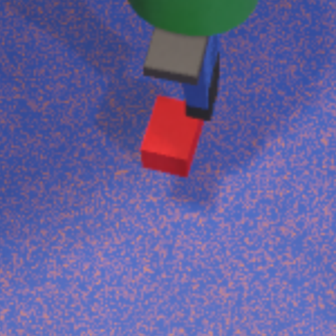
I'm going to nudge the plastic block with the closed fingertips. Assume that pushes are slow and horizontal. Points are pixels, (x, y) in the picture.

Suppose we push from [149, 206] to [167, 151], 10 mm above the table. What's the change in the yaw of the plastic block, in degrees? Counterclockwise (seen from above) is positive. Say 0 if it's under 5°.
0
